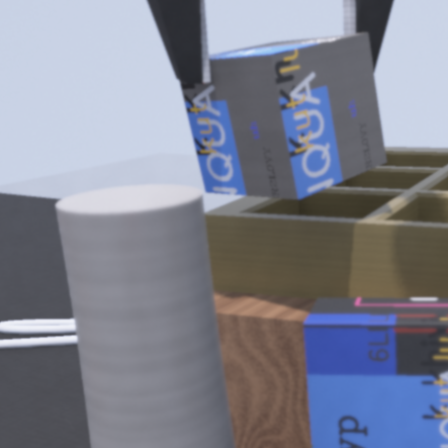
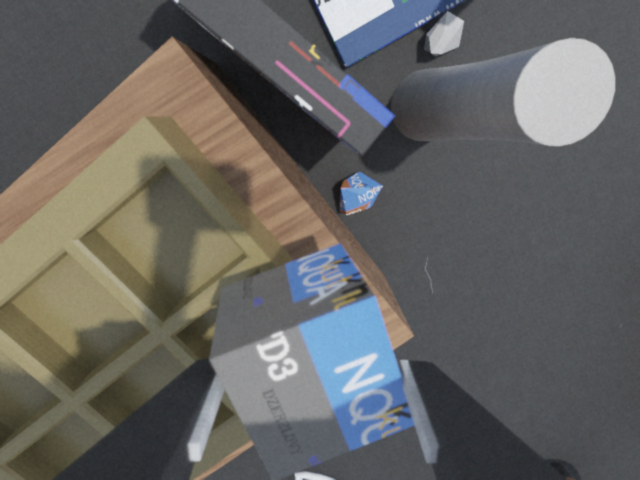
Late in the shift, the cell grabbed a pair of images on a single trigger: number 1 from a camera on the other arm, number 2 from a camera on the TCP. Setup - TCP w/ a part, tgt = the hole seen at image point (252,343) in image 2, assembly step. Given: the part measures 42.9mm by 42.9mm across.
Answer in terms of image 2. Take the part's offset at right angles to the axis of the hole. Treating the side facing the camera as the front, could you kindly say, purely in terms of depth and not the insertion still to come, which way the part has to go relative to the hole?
Toward the back
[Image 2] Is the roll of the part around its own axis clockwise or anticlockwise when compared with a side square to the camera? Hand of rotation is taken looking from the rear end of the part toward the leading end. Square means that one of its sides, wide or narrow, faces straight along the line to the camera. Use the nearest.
Anticlockwise
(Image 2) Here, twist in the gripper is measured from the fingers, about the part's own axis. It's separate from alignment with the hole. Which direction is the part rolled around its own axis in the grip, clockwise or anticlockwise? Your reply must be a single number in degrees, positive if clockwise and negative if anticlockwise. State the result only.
-20
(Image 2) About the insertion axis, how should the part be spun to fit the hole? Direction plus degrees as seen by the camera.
CCW 19°
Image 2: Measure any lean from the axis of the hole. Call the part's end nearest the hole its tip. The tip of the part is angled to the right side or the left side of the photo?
It is angled to the left side.
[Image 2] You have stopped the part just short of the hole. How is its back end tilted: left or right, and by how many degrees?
Right, 7°
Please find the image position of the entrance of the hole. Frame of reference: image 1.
[325, 201]
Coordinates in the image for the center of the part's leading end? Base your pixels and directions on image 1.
[297, 177]
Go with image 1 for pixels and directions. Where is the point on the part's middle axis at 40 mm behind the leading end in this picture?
[273, 53]
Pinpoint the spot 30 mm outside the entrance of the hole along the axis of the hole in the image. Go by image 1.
[321, 119]
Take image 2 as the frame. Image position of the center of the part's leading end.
[302, 317]
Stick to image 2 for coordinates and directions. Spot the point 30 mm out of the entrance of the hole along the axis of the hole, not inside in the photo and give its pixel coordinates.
[241, 392]
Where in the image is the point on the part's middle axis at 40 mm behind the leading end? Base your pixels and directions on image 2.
[320, 390]
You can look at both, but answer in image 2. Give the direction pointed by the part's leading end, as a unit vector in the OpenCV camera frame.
[-0.16, -0.30, 0.94]
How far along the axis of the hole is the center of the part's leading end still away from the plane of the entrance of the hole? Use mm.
14.0 mm
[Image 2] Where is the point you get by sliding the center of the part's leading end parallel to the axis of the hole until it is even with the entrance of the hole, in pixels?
[302, 300]
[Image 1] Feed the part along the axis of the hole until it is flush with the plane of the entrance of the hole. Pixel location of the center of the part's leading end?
[300, 218]
